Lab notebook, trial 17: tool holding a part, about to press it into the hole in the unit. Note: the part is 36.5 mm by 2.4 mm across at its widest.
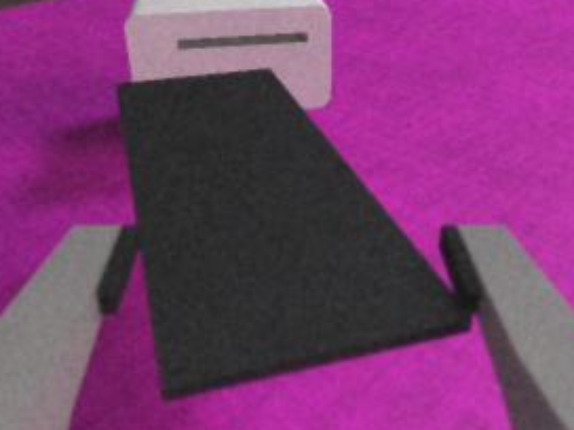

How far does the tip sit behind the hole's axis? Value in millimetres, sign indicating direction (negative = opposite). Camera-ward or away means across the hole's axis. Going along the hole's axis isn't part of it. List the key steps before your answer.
Tip at (195, 80), hole at (243, 40)
Gap along the axis ≈ 31.5 mm
Pushed straight in, it lands at (195, 39)
Its miss has a component of 5.1 px toward the viewer
Scale that way ≈ 3.46 px/mm
Offset = 5.1 / 3.46 = 1.5 mm
=> -1.5
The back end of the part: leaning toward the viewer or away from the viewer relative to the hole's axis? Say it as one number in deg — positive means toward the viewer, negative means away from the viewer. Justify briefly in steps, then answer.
If it were straight, the part would be seen about 21° from end-on
It's seen about 21° from end-on
Its back end leans 21 - 21 = 0°
=> 0
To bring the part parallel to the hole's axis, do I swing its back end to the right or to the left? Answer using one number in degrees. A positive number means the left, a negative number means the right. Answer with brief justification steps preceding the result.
Tip at (195, 80)
50 mm back along its center line: (241, 178)
If it were straight, that would be at (194, 187)
The difference has a component of 48.0 px to the right
At about 5.98 px/mm, that's 48.0 / 5.98 = 8.0 mm
Its back end leans asin(8.0 / 50) = 9° that way, so its tip points to the left
=> 9
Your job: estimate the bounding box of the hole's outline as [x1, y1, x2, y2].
[176, 32, 307, 49]
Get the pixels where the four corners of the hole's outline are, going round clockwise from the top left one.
(176, 39), (307, 32), (307, 42), (177, 49)
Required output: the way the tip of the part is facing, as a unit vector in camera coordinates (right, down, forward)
[-0.28, -0.46, 0.84]
